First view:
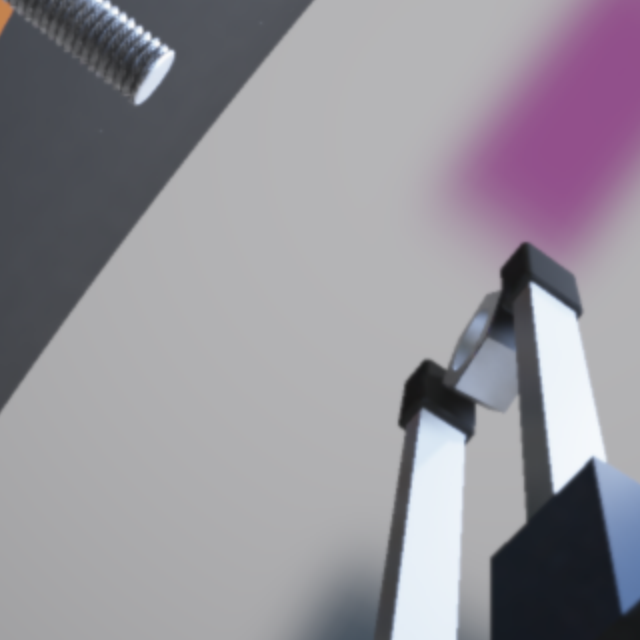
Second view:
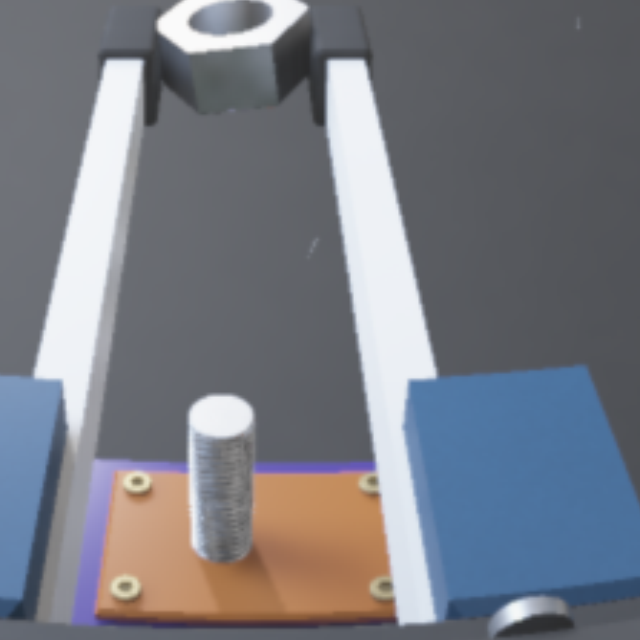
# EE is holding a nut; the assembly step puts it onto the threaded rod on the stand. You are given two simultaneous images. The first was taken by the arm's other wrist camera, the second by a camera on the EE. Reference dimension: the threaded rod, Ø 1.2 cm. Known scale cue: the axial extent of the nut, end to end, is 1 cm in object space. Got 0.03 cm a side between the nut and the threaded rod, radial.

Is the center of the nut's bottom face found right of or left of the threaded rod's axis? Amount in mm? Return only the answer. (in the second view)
Right, 3.1 mm

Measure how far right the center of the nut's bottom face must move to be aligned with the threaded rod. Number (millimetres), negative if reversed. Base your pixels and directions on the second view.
-3.1

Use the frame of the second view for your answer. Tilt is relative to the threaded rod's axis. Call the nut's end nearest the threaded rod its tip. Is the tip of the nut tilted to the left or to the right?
The tip is tilted to the right.

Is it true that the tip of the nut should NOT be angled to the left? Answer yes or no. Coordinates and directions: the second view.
no

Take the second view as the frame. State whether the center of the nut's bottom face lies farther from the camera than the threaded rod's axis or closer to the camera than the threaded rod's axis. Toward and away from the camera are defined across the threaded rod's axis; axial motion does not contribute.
Closer

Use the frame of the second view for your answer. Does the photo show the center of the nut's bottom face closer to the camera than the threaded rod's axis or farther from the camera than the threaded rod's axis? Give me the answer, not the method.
Closer

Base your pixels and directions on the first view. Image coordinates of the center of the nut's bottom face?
[470, 338]

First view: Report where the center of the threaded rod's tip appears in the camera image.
[155, 79]

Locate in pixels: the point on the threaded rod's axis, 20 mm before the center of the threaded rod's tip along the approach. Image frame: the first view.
[244, 147]

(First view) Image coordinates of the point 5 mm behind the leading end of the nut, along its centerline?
[495, 350]

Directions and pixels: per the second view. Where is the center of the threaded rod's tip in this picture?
[221, 415]

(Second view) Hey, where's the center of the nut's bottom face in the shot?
[239, 78]

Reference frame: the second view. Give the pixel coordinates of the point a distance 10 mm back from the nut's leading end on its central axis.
[230, 17]

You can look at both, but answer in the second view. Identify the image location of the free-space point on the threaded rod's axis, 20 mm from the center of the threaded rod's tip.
[220, 334]

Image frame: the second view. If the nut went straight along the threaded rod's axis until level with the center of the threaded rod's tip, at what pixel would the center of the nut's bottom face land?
[238, 428]

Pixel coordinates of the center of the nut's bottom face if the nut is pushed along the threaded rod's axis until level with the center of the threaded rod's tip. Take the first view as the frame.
[139, 96]

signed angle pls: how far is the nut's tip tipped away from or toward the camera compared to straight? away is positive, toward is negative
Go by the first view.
+3.6°

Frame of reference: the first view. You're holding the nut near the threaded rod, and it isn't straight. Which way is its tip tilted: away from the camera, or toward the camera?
away
